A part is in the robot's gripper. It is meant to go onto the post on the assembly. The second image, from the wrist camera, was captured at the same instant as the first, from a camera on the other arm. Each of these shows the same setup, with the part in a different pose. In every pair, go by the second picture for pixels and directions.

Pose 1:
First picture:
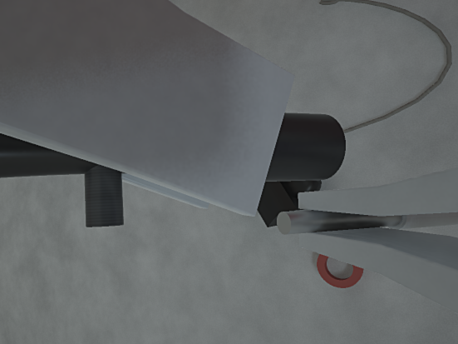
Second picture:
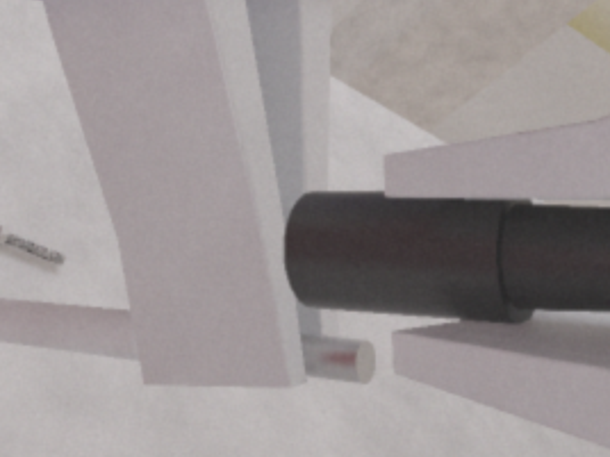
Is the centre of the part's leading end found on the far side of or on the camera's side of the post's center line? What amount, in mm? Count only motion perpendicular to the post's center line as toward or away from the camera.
19 mm to the camera's side

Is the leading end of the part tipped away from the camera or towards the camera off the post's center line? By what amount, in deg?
0°

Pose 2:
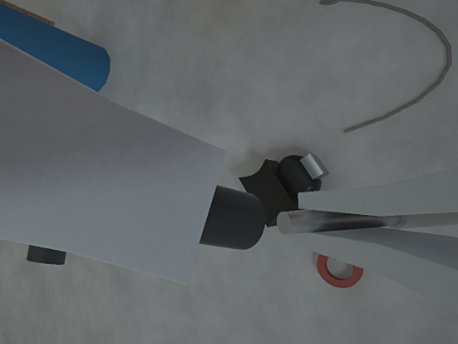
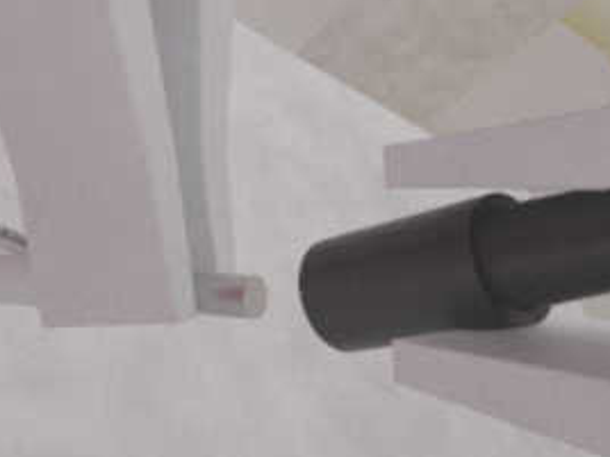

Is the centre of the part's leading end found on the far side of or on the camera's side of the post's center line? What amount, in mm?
1 mm to the camera's side

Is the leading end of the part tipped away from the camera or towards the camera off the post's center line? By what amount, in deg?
15° away
